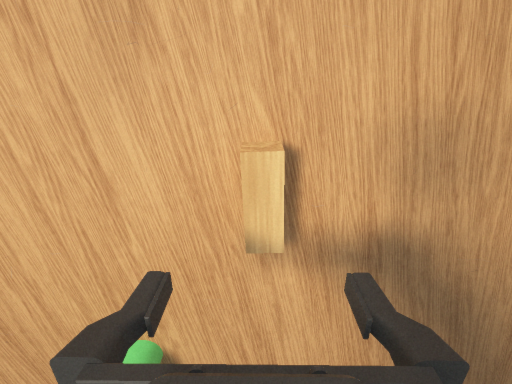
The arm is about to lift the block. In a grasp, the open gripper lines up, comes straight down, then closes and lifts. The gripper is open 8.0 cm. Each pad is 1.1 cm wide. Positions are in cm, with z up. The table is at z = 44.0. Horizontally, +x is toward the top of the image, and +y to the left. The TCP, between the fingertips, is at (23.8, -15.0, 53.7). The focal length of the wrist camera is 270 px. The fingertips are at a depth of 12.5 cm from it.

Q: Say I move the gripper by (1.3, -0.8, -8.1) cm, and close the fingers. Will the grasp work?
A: Yes.

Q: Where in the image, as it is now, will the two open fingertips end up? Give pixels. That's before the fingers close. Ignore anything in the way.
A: (214, 188) and (325, 188)

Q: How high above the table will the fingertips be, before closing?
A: 1.6 cm
